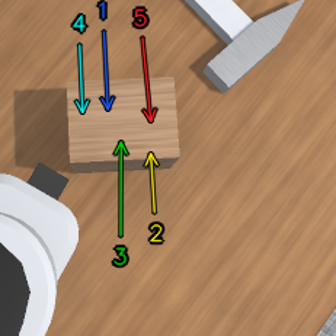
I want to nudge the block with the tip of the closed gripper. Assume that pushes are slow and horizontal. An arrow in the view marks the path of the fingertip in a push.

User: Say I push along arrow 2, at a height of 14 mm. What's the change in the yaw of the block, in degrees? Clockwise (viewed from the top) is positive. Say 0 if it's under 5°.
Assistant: -38
